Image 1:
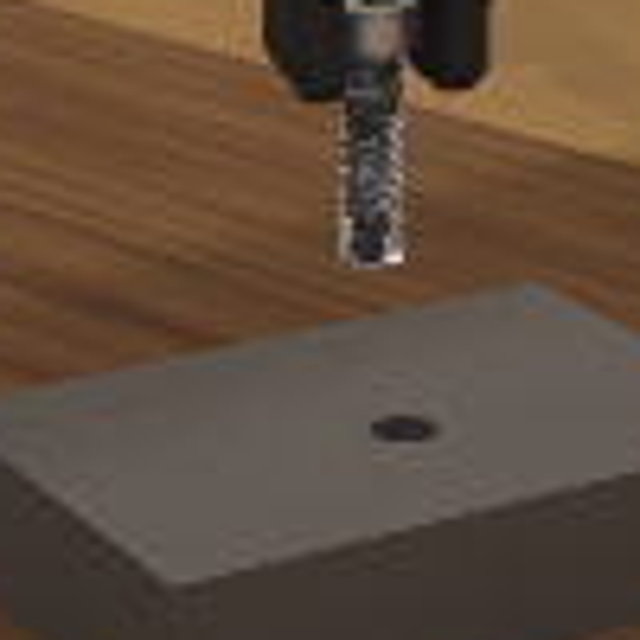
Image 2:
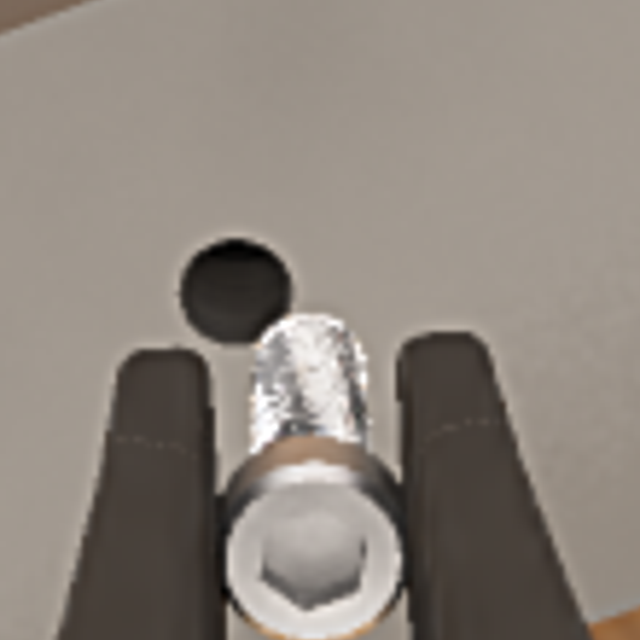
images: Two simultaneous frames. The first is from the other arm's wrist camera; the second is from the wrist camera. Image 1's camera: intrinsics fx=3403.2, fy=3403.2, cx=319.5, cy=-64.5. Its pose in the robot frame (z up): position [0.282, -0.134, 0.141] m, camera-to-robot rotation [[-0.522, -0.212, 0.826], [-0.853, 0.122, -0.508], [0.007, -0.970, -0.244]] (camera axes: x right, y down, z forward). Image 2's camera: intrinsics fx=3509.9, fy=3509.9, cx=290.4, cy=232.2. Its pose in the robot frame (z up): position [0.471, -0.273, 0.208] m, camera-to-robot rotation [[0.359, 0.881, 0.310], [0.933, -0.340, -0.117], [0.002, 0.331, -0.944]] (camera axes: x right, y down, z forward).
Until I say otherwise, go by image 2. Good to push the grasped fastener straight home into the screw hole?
No. Move the grasped fastener 4.1 mm left and 2.9 mm away from the camera. Then push it straight in.
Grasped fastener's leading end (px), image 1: (369, 256)
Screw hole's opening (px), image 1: (404, 429)
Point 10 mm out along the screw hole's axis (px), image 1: (405, 330)
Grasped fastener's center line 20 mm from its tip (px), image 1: (371, 50)
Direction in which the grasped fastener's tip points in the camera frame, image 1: [-0.01, 0.97, 0.24]
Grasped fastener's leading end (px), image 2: (309, 364)
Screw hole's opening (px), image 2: (236, 293)
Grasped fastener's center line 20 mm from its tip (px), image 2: (312, 517)
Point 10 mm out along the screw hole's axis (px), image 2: (233, 355)
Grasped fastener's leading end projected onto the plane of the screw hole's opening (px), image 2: (307, 246)
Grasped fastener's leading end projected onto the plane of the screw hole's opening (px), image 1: (367, 443)
